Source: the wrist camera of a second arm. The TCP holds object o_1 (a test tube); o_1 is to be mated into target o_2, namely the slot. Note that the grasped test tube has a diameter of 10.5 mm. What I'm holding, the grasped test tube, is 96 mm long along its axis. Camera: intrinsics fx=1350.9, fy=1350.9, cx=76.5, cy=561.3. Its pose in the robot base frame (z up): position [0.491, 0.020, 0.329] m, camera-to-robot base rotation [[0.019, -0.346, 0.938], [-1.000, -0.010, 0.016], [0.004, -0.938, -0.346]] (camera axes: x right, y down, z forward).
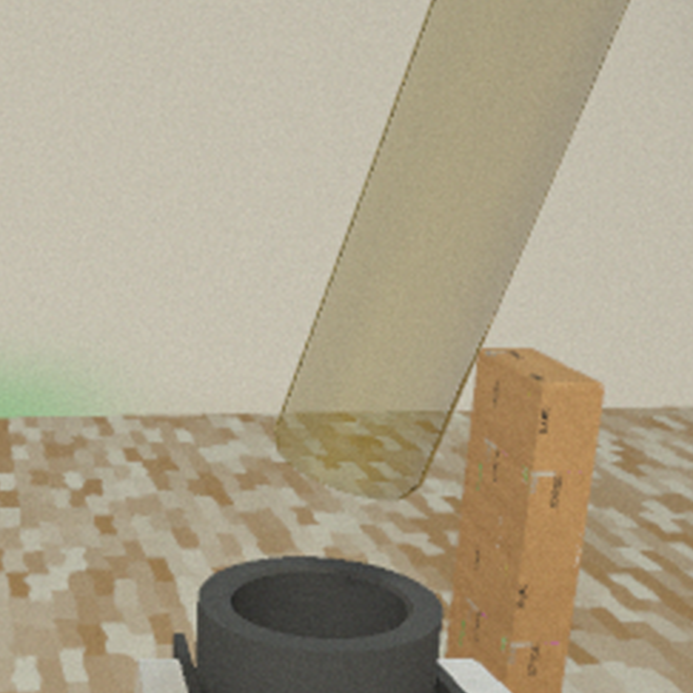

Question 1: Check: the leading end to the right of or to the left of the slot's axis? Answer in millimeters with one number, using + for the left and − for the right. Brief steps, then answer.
Leading end at x=343, y=467, slot at x=318, y=600
Gap along the axis ≈ 10.2 mm
Pushed straight in, it lands at x=333, y=606
Its miss has a component of 14.7 px to the right
Scale that way ≈ 14.46 px/mm
Offset = 14.7 / 14.46 = 1.0 mm
So: -1.0
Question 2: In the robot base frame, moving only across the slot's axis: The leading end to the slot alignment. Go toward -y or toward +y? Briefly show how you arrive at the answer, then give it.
Move to the right ≈ -1.0 mm, along [-0.18, -0.98, 0.00]
Move away from the viewer ≈ 1.0 mm, along [0.98, -0.18, 0.02]
y: -1.0 × -0.98 + 1.0 × -0.18 = 0.8 mm
So: +y
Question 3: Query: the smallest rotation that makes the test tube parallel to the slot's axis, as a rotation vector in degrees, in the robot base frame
[-16, 5, 0]
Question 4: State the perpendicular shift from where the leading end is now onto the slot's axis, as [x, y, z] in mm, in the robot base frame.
[1.2, 0.8, 0.0]
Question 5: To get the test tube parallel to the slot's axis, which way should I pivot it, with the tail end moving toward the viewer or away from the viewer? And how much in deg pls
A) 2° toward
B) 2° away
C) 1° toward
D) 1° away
B
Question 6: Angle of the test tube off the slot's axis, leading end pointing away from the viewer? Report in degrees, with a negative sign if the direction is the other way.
2
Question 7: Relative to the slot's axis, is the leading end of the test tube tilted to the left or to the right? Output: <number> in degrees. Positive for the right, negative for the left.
-16
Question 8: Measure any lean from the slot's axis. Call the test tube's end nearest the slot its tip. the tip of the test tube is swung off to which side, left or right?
left
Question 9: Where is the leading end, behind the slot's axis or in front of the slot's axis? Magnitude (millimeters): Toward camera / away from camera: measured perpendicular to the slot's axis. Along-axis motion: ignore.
In front, 1.0 mm
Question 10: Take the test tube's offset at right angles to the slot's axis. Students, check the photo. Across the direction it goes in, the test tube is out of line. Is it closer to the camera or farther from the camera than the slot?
Closer
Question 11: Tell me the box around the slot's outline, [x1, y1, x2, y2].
[231, 568, 407, 636]
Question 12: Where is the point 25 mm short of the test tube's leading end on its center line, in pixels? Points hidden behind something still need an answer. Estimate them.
x=492, y=90
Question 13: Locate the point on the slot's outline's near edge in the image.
x=315, y=636
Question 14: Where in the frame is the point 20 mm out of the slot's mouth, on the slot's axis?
x=338, y=318
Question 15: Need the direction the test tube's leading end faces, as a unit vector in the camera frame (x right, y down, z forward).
[-0.27, 0.86, 0.43]
